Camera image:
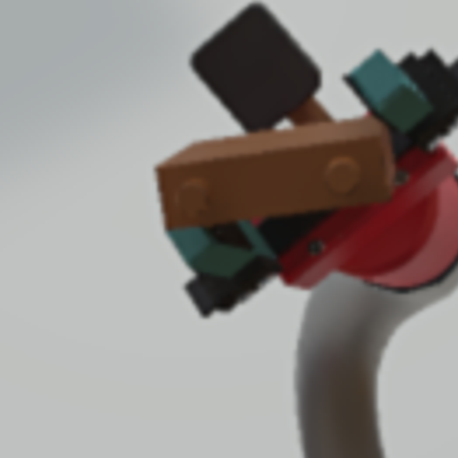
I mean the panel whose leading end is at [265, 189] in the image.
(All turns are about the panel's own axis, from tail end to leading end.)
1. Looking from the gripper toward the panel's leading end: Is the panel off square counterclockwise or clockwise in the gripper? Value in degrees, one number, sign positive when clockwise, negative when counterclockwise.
-31

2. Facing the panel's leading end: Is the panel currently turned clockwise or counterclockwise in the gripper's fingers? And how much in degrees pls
31 deg clockwise

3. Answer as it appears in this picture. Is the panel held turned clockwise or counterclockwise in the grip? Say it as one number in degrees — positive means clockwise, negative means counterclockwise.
31

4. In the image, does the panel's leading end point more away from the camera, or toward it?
toward
